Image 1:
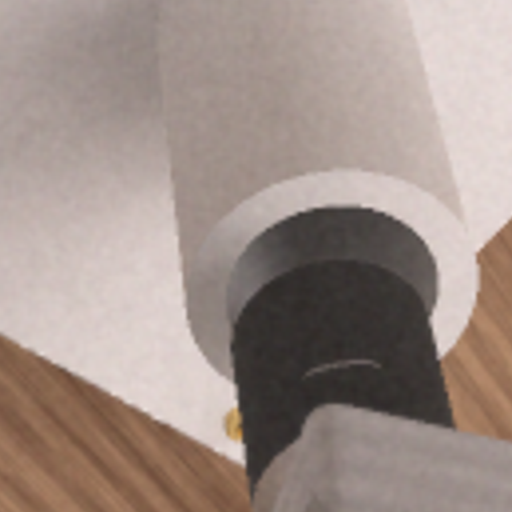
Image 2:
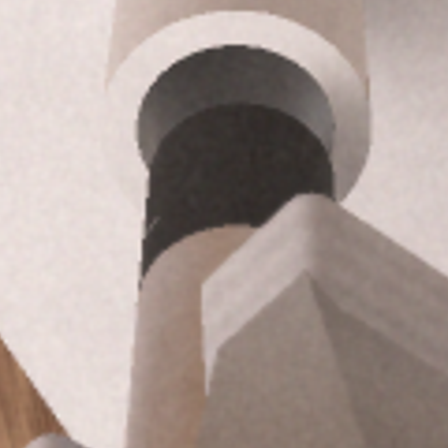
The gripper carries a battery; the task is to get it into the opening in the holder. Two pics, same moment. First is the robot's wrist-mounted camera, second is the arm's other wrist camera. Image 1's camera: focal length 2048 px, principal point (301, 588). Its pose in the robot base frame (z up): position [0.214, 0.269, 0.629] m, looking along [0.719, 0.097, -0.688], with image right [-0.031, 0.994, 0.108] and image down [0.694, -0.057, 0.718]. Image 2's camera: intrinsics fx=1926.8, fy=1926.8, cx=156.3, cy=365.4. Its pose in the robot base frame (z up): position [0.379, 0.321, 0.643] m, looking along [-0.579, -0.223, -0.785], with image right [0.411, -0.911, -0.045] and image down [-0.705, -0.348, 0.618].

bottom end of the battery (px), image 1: (330, 338)
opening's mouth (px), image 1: (332, 295)
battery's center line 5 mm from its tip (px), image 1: (339, 384)
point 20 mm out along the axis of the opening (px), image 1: (368, 483)
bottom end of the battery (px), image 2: (240, 180)
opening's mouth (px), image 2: (235, 133)
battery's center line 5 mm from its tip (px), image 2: (240, 217)
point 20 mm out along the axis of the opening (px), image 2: (231, 280)
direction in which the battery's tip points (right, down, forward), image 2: [0.04, -0.62, 0.78]
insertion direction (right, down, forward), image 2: [0.04, -0.62, 0.78]
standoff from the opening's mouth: 5.6 mm
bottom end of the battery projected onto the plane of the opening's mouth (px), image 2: (241, 142)
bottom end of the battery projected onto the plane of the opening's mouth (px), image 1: (321, 289)
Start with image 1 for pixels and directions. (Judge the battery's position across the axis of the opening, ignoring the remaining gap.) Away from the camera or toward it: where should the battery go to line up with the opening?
Away from it
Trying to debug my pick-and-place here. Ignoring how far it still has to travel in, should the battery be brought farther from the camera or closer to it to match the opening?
Farther
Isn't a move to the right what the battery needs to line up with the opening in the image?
Yes
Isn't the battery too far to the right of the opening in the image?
No
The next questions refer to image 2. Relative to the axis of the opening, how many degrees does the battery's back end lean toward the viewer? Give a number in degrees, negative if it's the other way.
0
